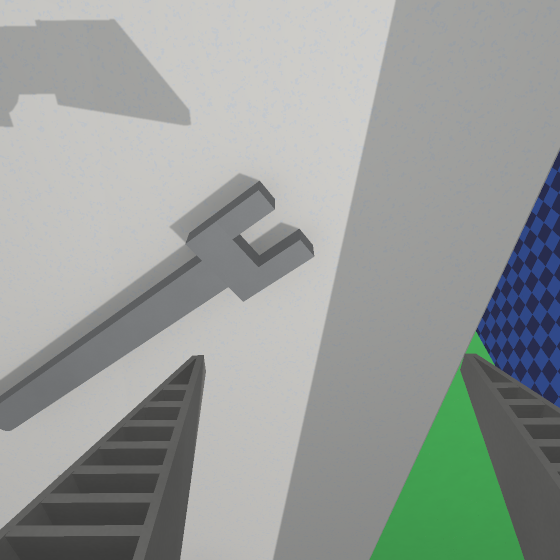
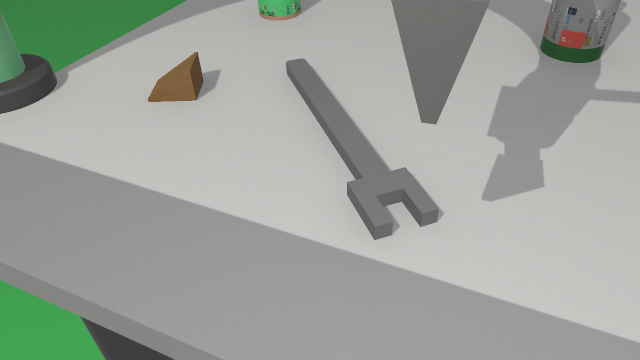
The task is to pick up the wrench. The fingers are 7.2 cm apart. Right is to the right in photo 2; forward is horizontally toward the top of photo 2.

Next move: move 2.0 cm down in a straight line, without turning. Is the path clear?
Yes.
